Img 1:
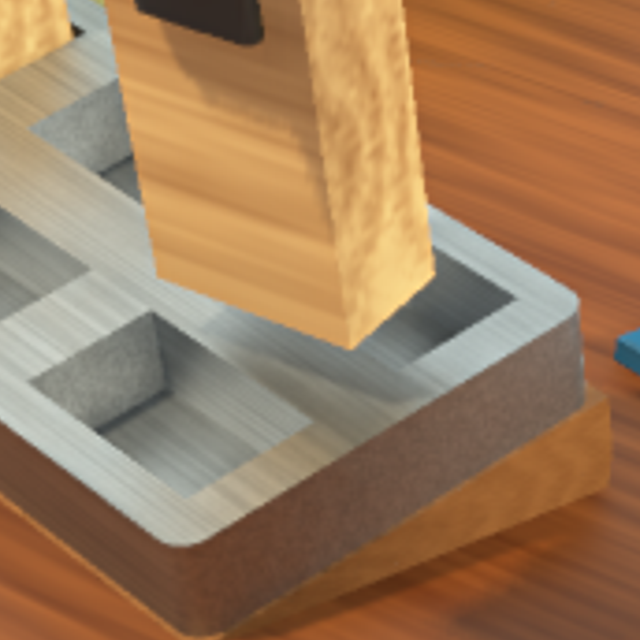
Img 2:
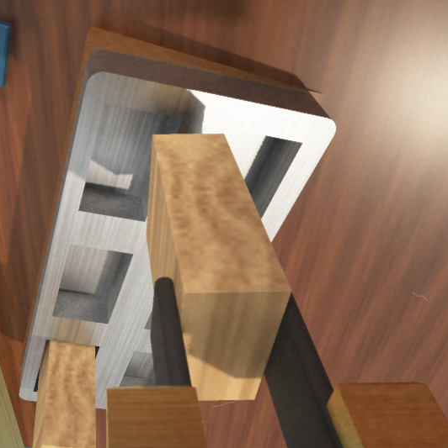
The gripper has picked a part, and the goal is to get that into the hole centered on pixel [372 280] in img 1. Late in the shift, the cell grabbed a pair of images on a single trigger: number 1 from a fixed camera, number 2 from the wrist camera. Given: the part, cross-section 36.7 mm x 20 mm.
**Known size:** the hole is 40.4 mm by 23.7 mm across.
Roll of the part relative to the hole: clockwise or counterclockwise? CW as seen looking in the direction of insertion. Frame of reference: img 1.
Counterclockwise
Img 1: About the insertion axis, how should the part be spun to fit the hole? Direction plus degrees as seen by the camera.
CW 13°
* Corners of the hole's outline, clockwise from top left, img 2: [105, 103], [182, 118], [145, 221], [78, 210]
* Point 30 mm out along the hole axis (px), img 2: [133, 227]
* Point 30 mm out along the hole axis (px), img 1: [349, 109]
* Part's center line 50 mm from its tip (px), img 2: [213, 314]
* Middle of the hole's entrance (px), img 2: [126, 167]
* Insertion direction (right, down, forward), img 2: [-0.01, -0.63, 0.77]
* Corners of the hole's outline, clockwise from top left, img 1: [230, 263], [350, 194], [518, 298], [396, 372]
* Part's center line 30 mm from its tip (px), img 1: [267, 101]
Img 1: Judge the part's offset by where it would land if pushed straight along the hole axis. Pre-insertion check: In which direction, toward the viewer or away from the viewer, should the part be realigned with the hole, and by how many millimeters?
Away from the viewer, 11.4 mm
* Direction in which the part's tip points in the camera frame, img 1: [0.15, 0.67, 0.73]
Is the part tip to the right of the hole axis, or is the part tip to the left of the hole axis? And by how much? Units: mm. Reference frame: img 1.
Left, 11.4 mm
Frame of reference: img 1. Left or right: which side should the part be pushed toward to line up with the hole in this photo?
right
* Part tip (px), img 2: [182, 187]
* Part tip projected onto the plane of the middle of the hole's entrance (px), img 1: [304, 337]
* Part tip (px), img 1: [294, 277]
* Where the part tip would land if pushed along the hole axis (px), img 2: [177, 168]
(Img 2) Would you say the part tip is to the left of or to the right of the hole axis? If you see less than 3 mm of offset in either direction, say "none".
Right
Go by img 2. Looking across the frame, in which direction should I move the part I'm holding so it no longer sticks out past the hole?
To the left.
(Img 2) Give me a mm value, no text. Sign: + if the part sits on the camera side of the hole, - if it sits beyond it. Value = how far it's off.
-3.8
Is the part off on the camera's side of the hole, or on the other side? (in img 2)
the other side
